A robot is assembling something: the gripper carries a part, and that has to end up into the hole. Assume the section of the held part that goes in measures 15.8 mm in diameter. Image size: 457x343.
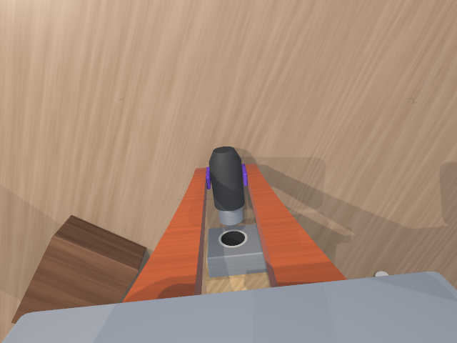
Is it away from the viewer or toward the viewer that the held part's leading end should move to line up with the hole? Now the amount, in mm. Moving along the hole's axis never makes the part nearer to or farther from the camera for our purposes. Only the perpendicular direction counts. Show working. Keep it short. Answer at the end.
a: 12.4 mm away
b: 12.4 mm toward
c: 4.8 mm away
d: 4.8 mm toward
Tip at (231, 221), hole at (232, 238)
Gap along the axis ≈ 9.7 mm
Pushed straight in, it lands at (232, 233)
Its miss has a component of 4.3 px away from the viewer
Scale that way ≈ 0.9 px/mm
Offset = 4.3 / 0.9 = 4.8 mm
Answer: d
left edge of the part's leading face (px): (223, 222)
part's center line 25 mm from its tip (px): (227, 188)
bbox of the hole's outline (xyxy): [221, 231, 244, 245]
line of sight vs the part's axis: 58 degrees
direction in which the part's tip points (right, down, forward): [0.09, 0.92, 0.38]
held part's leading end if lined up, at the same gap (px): (231, 225)
